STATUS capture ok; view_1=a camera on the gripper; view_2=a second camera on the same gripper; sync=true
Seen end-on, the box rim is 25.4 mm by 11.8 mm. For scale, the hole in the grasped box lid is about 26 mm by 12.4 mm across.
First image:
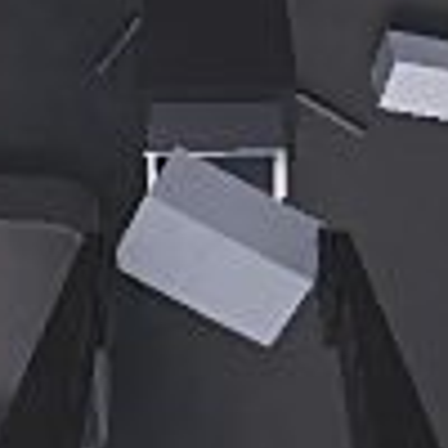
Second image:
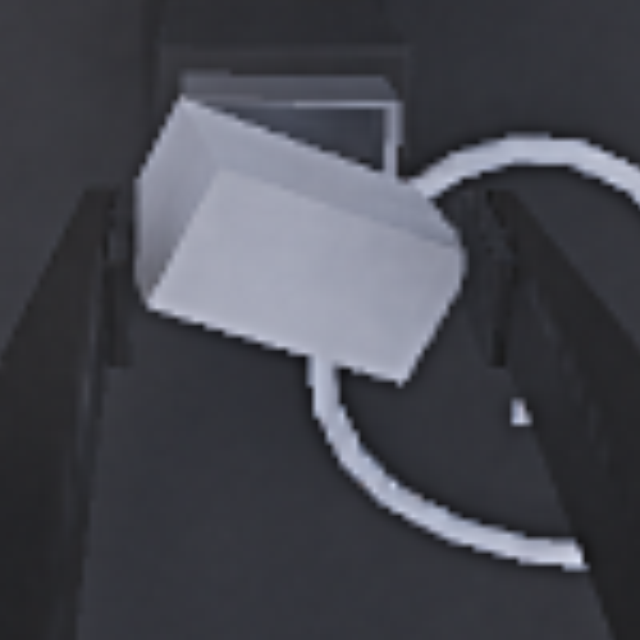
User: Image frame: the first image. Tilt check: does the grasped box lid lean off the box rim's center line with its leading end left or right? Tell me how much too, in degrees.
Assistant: 13 deg right

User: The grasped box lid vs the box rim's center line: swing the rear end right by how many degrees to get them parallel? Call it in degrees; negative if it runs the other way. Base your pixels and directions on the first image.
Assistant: 13

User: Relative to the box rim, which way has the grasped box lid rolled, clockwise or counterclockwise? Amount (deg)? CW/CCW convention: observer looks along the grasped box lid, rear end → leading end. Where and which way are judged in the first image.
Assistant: 25 deg clockwise

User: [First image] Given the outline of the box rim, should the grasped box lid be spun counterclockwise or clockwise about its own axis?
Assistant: Counterclockwise

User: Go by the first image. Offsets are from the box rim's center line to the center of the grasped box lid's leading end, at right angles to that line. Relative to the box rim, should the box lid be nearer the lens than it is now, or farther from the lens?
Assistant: Farther

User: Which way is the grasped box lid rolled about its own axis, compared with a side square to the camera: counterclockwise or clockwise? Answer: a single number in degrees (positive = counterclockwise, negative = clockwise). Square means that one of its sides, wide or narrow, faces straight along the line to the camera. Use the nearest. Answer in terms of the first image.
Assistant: -6

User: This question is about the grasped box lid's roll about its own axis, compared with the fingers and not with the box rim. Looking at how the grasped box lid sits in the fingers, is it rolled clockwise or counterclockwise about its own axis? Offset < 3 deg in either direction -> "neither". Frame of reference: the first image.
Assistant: Clockwise

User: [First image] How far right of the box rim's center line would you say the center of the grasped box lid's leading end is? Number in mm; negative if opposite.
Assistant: 3.0

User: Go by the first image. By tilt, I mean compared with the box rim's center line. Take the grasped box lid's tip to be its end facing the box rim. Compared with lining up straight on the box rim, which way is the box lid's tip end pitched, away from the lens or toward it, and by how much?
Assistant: Away from the lens, 10°

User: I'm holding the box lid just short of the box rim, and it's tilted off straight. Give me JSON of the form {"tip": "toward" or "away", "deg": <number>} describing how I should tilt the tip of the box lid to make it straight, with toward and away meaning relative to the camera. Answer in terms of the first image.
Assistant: {"tip": "toward", "deg": 10}

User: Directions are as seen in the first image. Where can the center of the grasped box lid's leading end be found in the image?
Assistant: (233, 219)

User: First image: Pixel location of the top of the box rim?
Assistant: (215, 176)

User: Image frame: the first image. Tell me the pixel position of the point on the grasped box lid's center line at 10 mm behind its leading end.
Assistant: (220, 249)

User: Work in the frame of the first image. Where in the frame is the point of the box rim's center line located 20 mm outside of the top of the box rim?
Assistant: (216, 249)

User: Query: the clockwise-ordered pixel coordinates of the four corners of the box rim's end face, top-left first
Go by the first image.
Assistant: (146, 151), (285, 150), (283, 199), (149, 200)

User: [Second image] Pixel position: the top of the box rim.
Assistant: (289, 149)

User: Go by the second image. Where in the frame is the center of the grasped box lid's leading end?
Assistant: (268, 204)

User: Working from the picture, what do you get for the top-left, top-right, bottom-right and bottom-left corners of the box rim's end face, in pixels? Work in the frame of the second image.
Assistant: (180, 98), (400, 101), (396, 197), (179, 195)

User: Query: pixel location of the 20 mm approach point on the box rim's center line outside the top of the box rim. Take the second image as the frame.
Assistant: (299, 195)

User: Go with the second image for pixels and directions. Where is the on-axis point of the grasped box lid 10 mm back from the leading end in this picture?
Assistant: (294, 247)

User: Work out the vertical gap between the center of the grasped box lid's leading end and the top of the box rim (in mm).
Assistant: 15.1

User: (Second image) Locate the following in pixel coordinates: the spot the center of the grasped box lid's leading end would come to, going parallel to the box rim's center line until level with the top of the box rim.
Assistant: (263, 169)

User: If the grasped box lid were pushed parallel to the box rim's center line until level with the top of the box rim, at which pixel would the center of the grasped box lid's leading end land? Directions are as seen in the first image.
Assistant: (232, 165)

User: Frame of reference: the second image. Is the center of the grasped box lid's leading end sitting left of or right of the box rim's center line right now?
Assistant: Left

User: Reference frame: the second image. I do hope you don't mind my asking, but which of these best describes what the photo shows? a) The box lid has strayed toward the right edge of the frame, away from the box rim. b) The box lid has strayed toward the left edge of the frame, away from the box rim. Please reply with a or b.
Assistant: b

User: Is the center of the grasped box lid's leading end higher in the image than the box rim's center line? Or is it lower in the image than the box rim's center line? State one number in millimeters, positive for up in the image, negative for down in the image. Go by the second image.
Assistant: -2.5

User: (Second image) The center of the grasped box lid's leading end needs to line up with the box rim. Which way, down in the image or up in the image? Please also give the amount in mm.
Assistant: 2.5 mm up
